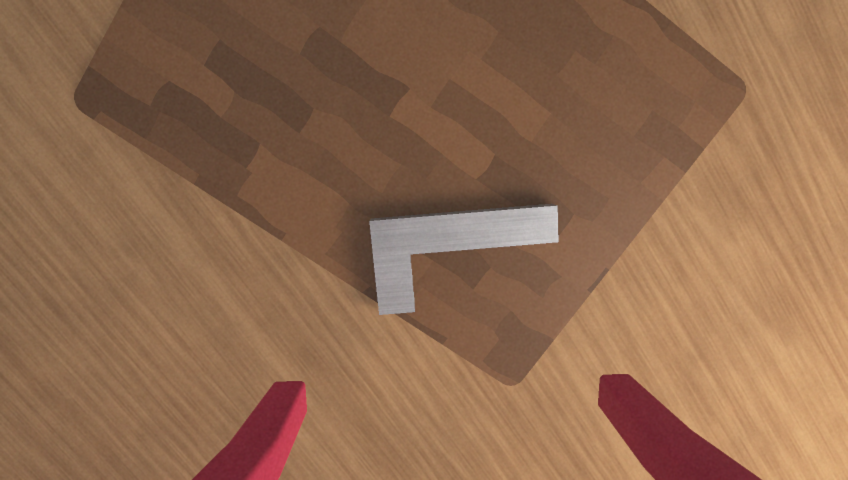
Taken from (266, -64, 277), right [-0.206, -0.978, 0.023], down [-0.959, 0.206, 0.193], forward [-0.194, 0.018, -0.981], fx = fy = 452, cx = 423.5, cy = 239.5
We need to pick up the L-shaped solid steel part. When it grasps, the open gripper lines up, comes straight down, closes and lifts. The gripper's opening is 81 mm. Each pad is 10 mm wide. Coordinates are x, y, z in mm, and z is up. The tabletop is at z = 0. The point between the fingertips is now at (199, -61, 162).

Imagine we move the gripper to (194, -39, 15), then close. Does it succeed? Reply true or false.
false
